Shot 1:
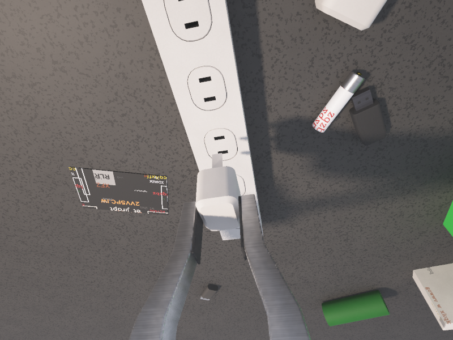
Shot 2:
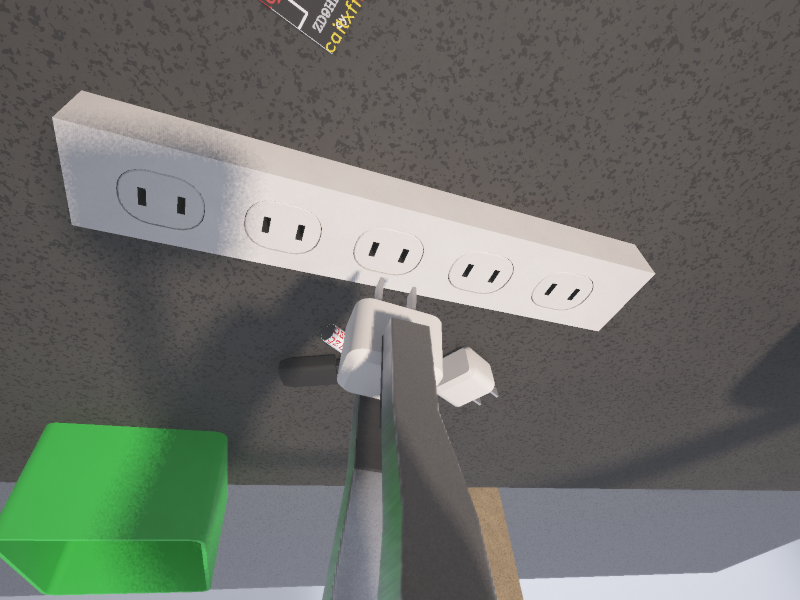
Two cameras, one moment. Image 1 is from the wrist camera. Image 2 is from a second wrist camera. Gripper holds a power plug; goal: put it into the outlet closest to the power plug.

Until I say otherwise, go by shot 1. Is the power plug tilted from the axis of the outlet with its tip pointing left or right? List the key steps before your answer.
Tip at (219,161)
30 mm back along its center line: (220,197)
If it were straight, that would be at (217,193)
The difference has a component of 2.7 px right
At about 1.75 px/mm, that's 2.7 / 1.75 = 1.5 mm
Its tail end leans asin(1.5 / 30) = 3° that way, so its tip points left
Answer: left
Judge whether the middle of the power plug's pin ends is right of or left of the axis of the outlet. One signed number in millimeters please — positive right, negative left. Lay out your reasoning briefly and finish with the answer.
Tip at (219,161), outlet at (221,145)
Gap along the axis ≈ 20.3 mm
Pushed straight in, it lands at (220,143)
Its miss has a component of 1.1 px left
Scale that way ≈ 1.39 px/mm
Offset = 1.1 / 1.39 = 0.8 mm
Answer: -0.8
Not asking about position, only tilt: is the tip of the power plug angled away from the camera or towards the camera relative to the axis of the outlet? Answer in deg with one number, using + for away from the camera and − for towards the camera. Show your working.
If it were straight, the power plug would be seen about 38° from end-on
It's seen about 44° from end-on
Its tail end leans 44 - 38 = 6° away from the camera, so its tip points towards the camera
Answer: -6
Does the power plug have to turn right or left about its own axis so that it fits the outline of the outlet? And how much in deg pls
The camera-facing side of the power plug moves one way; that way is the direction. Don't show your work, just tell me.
0 degrees
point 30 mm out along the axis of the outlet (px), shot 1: (219,172)
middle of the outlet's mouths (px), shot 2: (388,252)
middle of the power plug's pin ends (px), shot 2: (396,287)
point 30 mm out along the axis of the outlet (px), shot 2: (393,305)
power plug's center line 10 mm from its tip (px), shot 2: (394,306)
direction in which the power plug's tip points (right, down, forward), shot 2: [0.05, -0.70, 0.71]
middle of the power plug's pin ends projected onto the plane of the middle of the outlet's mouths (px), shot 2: (392,252)
